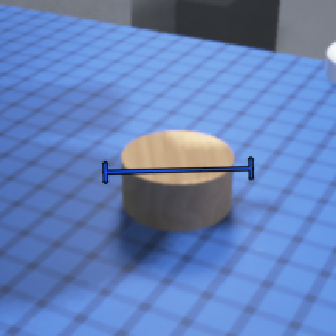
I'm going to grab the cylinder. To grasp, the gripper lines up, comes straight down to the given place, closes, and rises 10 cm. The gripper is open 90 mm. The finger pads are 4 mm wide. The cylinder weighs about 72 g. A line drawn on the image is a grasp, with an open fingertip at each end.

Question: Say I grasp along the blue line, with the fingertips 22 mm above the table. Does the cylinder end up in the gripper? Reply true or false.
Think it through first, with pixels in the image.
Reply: Open fingertips: (105, 172) and (251, 168)
Way in: clear.
The fingers overlap it by 11 mm from their tips.
Width at the pads: 68 mm
Once gripped, the pads press on it head-on.
Weight: about 72 g
Center of mass: (177, 178), 1 mm horizontally from the middle of where it's gripped
The pads can hold that.
Answer: true
